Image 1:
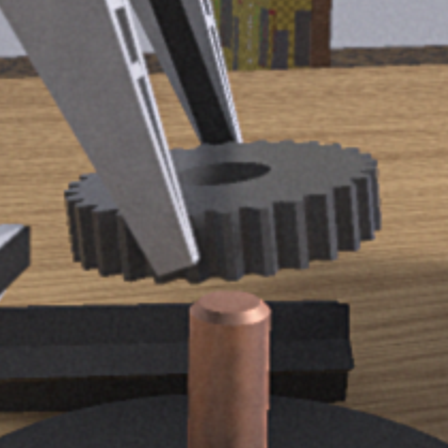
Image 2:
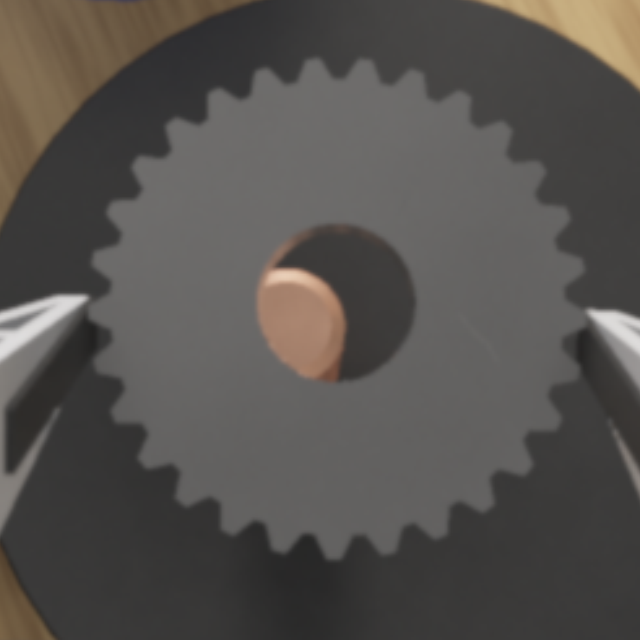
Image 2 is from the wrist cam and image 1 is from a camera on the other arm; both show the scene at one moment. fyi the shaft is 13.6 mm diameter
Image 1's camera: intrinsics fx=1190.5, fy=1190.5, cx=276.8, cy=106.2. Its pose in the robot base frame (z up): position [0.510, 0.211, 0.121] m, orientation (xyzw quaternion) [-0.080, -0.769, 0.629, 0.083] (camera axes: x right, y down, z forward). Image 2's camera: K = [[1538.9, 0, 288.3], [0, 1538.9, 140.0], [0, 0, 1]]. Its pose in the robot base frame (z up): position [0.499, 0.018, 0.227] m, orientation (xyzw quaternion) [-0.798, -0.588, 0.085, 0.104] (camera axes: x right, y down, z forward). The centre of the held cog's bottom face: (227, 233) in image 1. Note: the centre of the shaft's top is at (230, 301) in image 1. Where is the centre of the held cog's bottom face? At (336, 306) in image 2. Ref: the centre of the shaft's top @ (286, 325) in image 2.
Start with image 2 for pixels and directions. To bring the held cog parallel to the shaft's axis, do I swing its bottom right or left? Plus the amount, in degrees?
Left, 1.0°

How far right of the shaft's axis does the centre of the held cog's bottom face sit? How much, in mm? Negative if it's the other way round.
6

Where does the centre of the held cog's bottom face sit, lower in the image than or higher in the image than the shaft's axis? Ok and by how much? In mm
0 mm

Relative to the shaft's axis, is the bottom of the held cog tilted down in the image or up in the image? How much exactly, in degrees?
Up, 6.5°

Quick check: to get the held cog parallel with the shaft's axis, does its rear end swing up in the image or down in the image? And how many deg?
Up, 6.5°

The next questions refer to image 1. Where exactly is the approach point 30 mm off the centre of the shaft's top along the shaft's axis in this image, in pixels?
(233, 128)

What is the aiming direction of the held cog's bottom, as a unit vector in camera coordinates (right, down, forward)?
[0.09, 0.98, 0.17]

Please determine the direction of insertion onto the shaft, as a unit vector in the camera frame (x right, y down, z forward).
[-0.03, 0.98, 0.20]

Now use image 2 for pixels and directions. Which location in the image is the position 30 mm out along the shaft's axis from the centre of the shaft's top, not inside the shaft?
(281, 279)

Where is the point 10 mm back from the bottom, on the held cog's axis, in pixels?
(336, 302)

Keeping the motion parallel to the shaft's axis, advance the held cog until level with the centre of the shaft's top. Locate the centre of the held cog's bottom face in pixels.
(334, 326)

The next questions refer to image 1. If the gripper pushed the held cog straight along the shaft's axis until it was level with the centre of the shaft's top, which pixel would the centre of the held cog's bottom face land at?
(225, 313)

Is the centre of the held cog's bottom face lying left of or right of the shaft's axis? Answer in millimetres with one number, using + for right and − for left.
-1

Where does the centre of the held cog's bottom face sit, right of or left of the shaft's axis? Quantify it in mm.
Left, 1 mm

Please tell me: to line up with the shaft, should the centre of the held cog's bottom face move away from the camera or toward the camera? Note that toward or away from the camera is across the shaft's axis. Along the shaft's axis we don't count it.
Away
